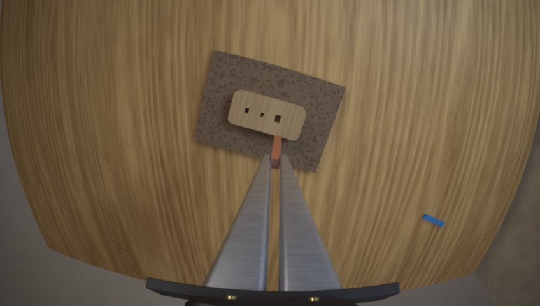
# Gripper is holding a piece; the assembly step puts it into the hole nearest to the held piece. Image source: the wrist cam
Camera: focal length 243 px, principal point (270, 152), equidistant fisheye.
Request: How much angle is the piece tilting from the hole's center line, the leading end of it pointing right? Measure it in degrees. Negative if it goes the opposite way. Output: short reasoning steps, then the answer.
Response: Leading end at (278, 140)
30 mm back along its center line: (274, 163)
If it were straight, that would be at (278, 154)
The difference has a component of 3.2 px left
At about 1.55 px/mm, that's 3.2 / 1.55 = 2.1 mm
Its tail end leans asin(2.1 / 30) = 4° that way, so its leading end points right
Answer: 4

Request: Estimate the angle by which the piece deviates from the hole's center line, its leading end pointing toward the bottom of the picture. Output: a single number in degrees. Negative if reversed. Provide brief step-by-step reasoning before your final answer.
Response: Leading end at (278, 140)
30 mm back along its center line: (274, 163)
If it were straight, that would be at (278, 154)
The difference has a component of 8.8 px toward the bottom of the picture
At about 1.43 px/mm, that's 8.8 / 1.43 = 6.2 mm
Its tail end leans asin(6.2 / 30) = 12° that way, so its leading end points toward the top of the picture
Answer: -12
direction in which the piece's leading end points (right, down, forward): [0.09, -0.54, 0.84]
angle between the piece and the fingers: 17 deg

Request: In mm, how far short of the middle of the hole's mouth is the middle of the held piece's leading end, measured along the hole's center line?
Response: Can't tell exactly when looking along the axis: roughly 56 to 83 mm. A look from the side would settle it.
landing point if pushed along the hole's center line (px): (277, 118)
